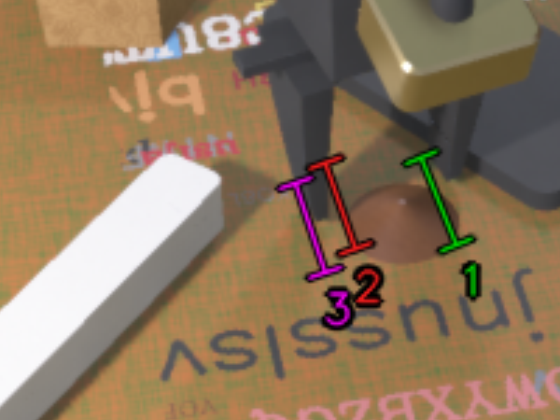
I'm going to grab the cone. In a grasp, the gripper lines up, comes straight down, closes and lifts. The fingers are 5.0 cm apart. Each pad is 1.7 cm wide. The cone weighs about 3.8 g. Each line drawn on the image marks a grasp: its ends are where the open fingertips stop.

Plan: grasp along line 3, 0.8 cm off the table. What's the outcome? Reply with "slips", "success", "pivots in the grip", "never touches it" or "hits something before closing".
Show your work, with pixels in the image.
Open fingertips: (295, 183) and (325, 272)
Way in: clear.
Between the pads: nothing. They close 2.1 cm to the side of it.
Answer: never touches it
